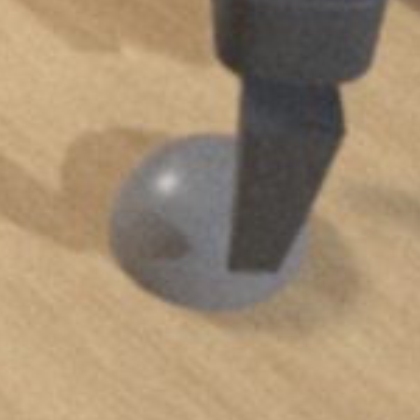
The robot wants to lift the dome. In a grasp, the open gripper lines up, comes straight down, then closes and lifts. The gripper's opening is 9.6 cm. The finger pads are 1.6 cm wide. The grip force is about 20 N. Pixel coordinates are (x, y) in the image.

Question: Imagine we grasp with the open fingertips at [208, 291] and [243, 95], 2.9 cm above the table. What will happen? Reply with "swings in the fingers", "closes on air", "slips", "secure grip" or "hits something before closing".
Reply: slips
